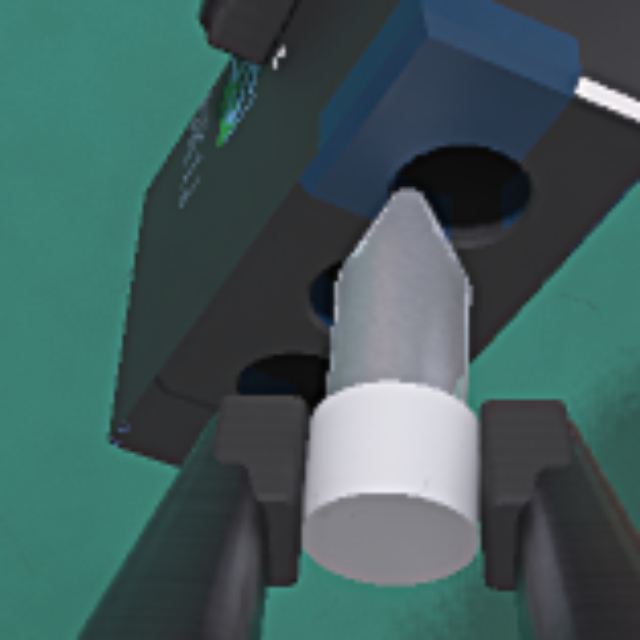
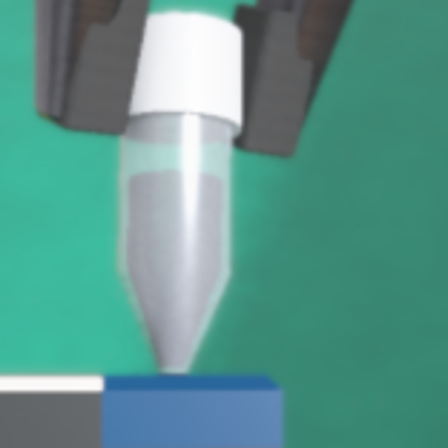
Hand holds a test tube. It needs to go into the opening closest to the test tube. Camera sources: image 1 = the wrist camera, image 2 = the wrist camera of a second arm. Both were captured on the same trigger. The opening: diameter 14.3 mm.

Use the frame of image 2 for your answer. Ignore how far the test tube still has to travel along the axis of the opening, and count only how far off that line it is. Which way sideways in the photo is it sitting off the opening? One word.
right

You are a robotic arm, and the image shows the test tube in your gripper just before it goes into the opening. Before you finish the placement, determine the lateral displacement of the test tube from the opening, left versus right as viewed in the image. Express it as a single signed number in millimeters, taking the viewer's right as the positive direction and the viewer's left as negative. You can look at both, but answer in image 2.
+5 mm

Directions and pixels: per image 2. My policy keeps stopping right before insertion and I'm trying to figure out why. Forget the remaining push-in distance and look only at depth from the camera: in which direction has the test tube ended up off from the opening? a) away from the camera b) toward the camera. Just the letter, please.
a

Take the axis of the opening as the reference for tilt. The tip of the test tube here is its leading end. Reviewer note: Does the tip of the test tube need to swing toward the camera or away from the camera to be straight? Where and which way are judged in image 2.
The tip needs to swing 2.3° away from the camera.

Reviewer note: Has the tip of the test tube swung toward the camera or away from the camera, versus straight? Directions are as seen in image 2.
The tip has swung 2.3° toward the camera.
